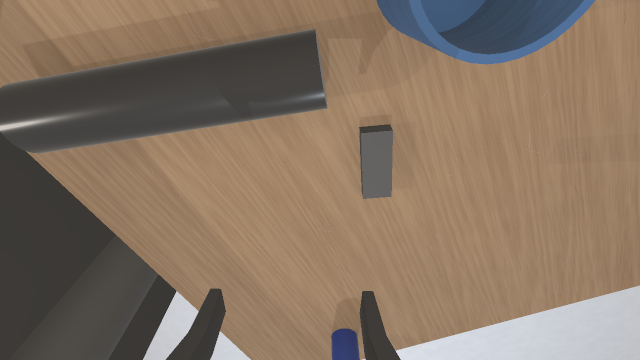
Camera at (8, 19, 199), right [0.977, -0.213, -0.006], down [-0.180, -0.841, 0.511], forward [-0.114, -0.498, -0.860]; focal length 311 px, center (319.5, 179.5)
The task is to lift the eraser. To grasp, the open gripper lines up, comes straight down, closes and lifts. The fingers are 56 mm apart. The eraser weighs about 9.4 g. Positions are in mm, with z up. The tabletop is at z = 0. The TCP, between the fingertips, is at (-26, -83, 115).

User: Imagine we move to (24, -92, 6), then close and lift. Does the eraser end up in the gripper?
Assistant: Yes
